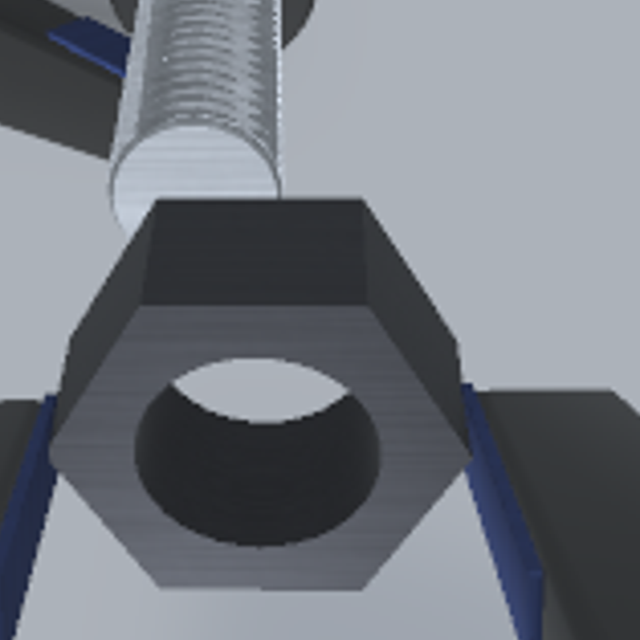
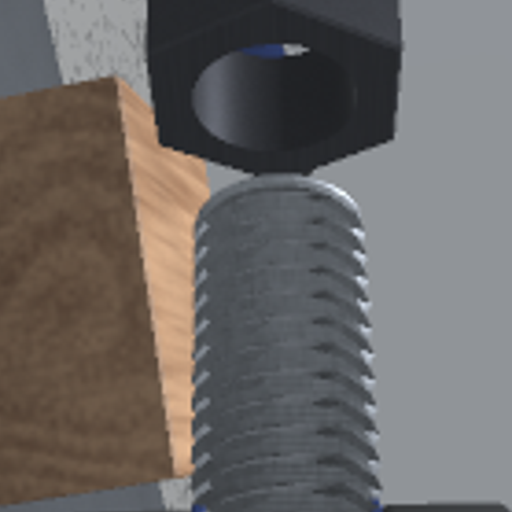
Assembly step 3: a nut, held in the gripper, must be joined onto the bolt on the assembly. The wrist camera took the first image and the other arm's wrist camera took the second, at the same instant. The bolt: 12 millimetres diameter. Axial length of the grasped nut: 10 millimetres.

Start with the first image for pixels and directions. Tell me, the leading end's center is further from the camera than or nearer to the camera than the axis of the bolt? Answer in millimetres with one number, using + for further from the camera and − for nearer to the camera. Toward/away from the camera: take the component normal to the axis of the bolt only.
-0.3
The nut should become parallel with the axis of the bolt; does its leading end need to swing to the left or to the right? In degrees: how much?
1 degree left
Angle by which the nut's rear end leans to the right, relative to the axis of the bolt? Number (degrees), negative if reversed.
-1
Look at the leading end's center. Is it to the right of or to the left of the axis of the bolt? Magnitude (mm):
4.5 mm right
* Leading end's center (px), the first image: [262, 335]
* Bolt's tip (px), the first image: [195, 197]
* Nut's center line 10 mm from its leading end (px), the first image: [257, 454]
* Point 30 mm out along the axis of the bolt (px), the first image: [170, 520]
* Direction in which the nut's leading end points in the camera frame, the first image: [0.04, -0.50, 0.86]
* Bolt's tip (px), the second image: [278, 223]
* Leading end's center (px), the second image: [275, 100]
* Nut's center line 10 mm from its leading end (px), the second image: [273, 5]
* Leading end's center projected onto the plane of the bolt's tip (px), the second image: [279, 260]
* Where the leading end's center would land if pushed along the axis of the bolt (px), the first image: [263, 197]
